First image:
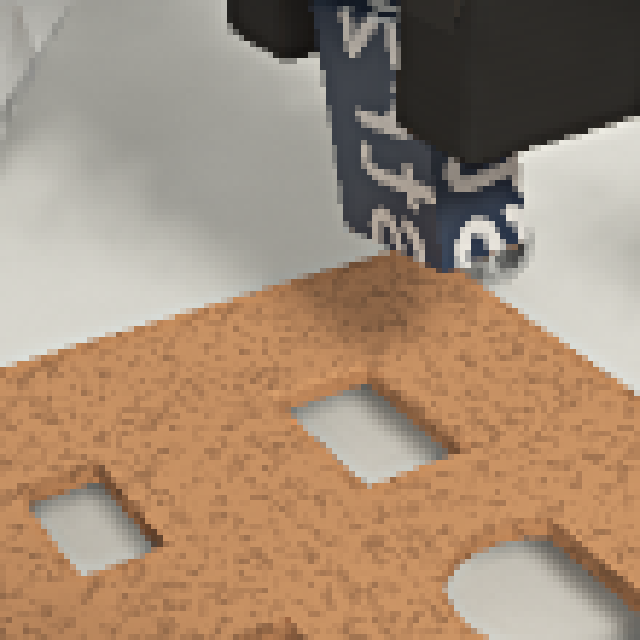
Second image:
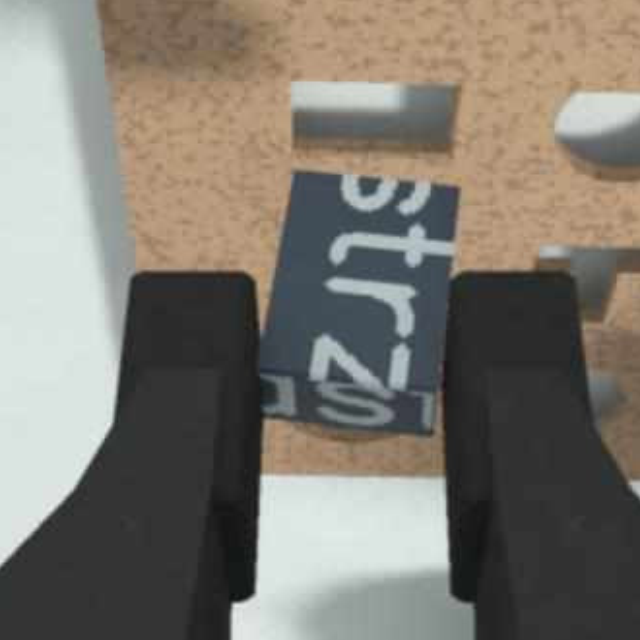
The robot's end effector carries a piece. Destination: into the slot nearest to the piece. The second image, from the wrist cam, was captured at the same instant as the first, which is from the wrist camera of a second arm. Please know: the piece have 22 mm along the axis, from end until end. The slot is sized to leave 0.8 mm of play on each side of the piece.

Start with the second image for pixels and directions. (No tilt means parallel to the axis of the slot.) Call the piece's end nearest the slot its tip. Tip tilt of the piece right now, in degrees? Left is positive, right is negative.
-8°

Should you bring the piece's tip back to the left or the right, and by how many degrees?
The left, 8°

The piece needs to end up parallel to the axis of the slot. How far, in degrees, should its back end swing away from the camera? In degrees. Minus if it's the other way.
-4

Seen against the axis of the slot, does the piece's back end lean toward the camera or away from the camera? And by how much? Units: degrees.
4° away

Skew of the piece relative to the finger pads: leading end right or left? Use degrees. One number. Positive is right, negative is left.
7

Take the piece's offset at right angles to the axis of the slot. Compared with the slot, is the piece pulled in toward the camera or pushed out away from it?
Pulled in

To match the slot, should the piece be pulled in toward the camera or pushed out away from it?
Pushed out
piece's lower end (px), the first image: (433, 236)
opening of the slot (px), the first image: (367, 419)
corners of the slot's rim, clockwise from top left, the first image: (273, 394), (366, 363), (466, 446), (368, 481)
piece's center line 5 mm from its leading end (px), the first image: (427, 186)
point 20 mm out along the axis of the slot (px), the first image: (367, 232)
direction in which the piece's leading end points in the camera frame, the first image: [0.15, 0.87, 0.47]
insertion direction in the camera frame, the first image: [0.02, 0.84, 0.54]
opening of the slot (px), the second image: (371, 121)
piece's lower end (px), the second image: (377, 203)
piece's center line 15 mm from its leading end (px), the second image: (357, 335)
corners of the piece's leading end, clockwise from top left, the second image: (294, 166), (461, 183), (455, 238), (298, 222)
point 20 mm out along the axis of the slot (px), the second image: (373, 267)
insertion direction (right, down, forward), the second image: [0.00, -0.80, 0.61]
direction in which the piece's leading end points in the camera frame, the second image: [0.13, -0.83, 0.54]
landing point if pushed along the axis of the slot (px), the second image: (375, 74)
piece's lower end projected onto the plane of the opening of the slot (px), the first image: (429, 398)
